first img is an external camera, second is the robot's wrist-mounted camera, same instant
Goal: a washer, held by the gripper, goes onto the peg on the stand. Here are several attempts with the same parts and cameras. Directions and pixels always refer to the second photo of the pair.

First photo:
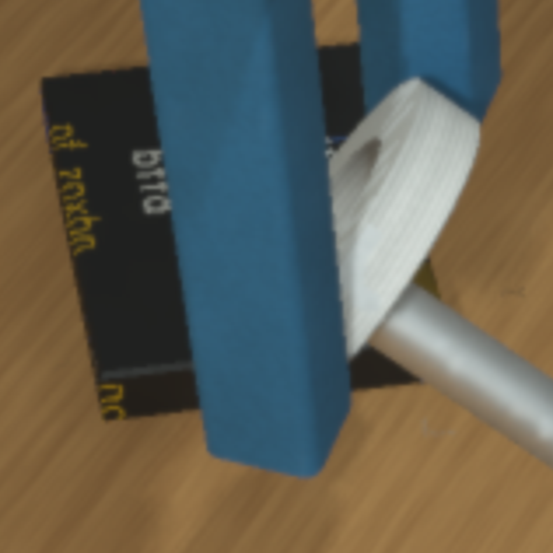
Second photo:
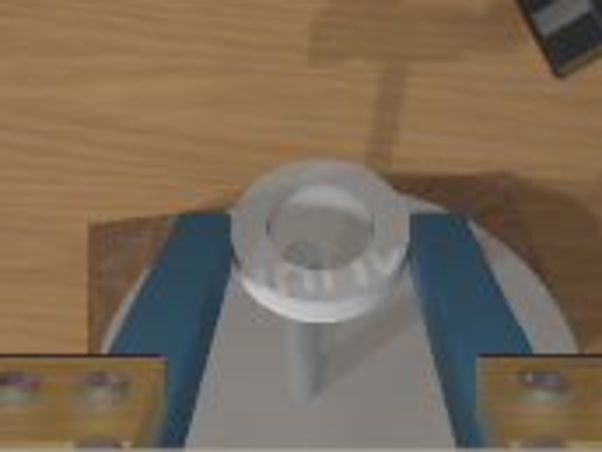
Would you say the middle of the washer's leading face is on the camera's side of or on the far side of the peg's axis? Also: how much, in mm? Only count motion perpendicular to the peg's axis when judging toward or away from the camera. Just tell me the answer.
Camera's side, 0.2 mm
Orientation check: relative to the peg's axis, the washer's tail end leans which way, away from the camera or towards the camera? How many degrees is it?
0°
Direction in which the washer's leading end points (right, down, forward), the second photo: [0.00, 0.71, 0.70]

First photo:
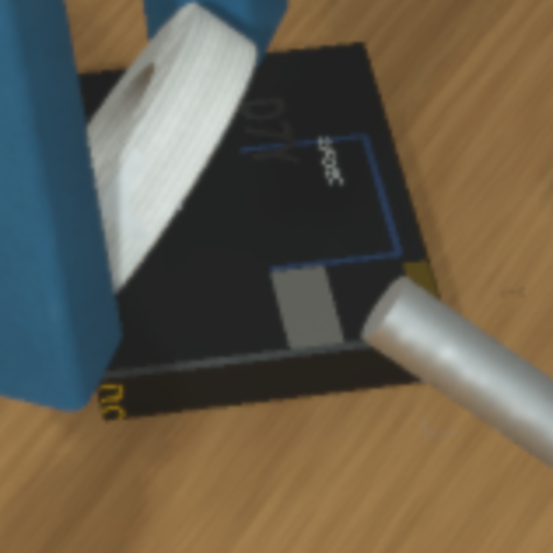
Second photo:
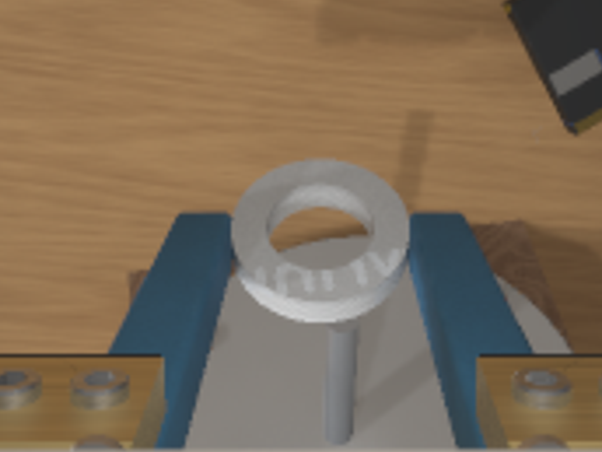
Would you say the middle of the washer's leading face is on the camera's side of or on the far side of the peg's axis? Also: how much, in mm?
Camera's side, 0.2 mm
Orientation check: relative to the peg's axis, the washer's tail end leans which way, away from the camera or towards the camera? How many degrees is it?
0°
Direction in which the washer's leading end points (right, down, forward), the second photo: [0.00, 0.71, 0.70]

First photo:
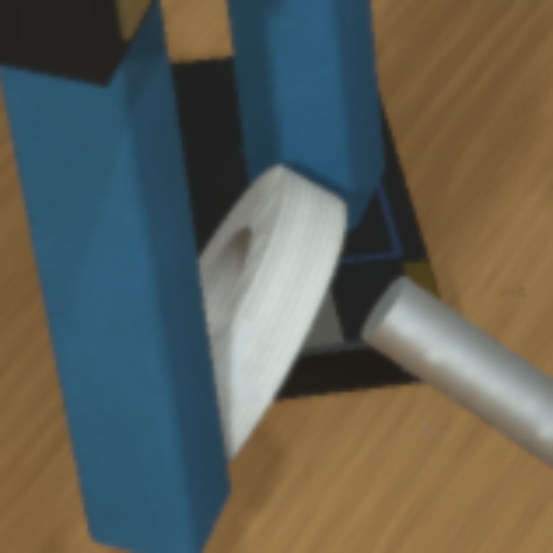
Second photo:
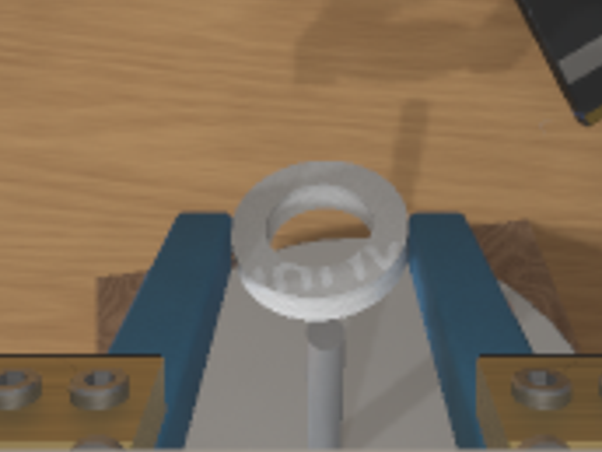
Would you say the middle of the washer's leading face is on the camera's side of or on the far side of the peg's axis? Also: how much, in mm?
Far side, 13.8 mm
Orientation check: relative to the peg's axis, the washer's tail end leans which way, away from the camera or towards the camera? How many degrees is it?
Away, 2°
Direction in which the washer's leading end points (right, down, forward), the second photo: [0.08, 0.74, 0.67]

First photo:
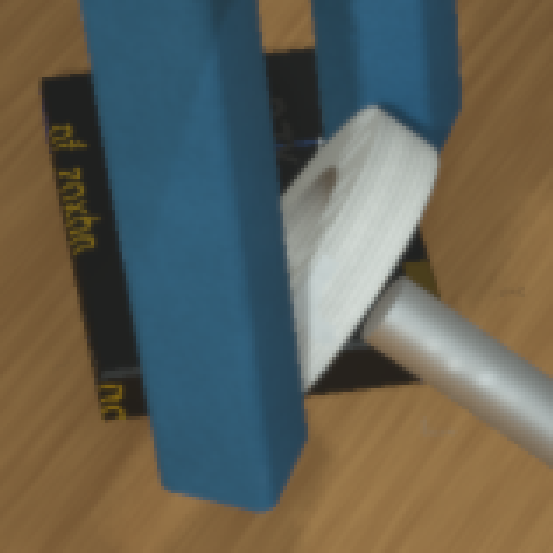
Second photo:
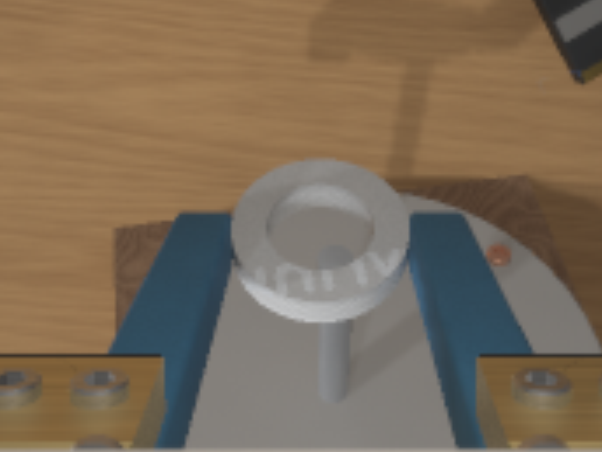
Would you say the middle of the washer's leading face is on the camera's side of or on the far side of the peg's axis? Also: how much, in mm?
Camera's side, 0.8 mm
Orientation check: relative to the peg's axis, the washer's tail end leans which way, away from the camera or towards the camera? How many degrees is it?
0°
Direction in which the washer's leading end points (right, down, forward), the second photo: [0.00, 0.71, 0.70]

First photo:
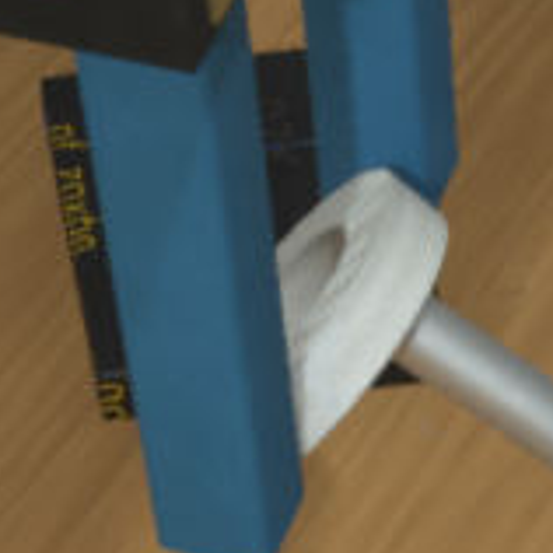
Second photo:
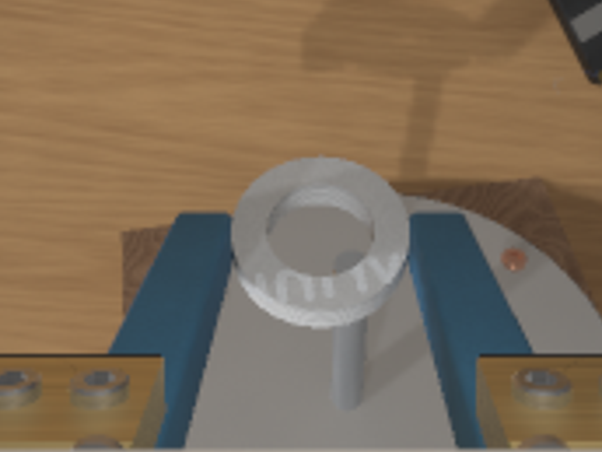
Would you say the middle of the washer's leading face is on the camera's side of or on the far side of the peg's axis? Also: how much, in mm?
Far side, 2.3 mm
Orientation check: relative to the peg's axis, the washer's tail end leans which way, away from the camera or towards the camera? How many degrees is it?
Towards, 6°
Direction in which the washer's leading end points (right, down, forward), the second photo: [-0.01, 0.64, 0.77]
